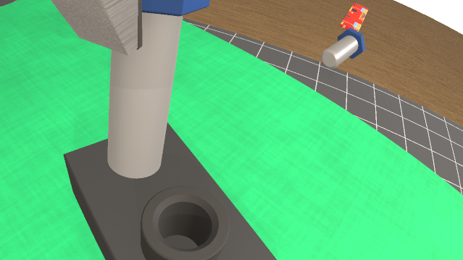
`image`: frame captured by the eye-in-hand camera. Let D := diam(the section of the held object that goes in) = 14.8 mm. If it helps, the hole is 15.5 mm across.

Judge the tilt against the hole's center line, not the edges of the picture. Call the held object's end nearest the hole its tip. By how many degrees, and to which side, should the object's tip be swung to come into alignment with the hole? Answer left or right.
3.1 degrees, right
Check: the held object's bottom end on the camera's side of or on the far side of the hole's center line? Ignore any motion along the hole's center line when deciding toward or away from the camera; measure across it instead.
Far side
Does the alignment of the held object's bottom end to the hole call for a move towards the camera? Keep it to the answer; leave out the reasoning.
Yes
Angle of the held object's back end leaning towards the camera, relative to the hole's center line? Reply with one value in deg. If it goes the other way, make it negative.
-10.2
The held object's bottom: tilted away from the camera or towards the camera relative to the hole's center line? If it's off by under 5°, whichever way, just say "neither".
Towards
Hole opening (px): x=185, y=221
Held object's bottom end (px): x=133, y=165
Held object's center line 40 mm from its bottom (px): x=146, y=24
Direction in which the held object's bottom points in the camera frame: [-0.09, 0.81, 0.58]
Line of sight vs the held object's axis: 48.9°
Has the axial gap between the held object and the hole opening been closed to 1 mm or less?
No
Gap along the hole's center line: 9.2 mm
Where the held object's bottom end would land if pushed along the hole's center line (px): x=134, y=184
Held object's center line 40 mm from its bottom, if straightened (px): x=132, y=36
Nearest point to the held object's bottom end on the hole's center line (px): x=190, y=204
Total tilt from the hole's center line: 10.6°
